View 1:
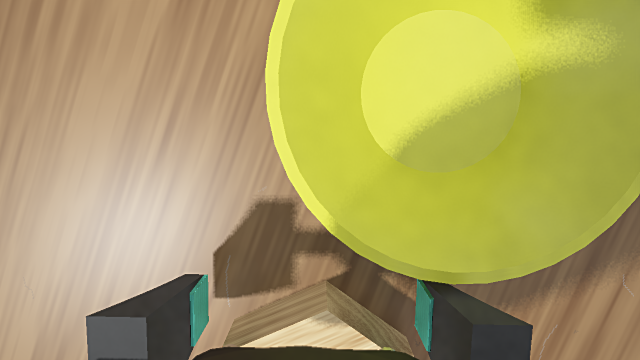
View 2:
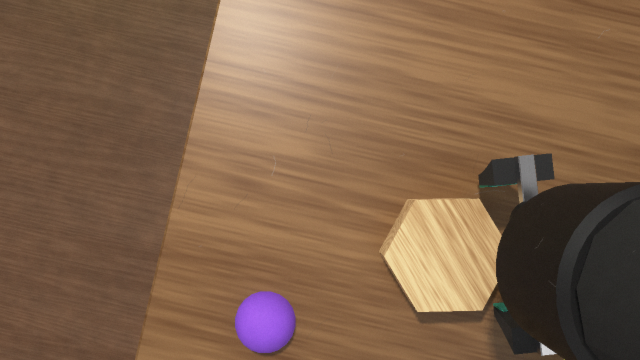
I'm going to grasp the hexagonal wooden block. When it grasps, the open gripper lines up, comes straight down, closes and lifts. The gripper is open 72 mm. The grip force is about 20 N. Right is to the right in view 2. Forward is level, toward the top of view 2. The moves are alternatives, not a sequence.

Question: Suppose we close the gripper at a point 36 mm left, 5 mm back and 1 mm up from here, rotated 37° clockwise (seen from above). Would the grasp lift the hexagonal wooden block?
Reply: No.

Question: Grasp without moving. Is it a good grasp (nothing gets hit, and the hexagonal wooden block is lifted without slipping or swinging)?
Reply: No.

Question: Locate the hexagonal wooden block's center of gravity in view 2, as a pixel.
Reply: [443, 252]
